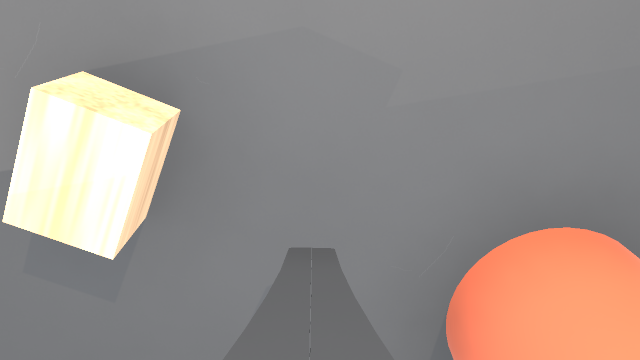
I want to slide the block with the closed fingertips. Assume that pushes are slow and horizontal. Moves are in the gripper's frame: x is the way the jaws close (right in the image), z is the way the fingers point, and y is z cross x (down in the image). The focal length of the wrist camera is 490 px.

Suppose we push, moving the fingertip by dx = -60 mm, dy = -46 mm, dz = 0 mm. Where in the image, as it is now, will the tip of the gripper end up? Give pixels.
(97, 104)

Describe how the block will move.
It slides, and turns counterclockwise by about 45° (seen from above).

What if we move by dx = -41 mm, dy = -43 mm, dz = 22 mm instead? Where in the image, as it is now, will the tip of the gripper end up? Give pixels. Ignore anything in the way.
(186, 99)

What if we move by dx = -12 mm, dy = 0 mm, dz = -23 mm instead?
(267, 294)

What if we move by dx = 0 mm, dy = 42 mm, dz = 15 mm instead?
(310, 335)

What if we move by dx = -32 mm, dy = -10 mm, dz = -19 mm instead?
(190, 253)

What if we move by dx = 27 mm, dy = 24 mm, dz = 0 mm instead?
(392, 319)
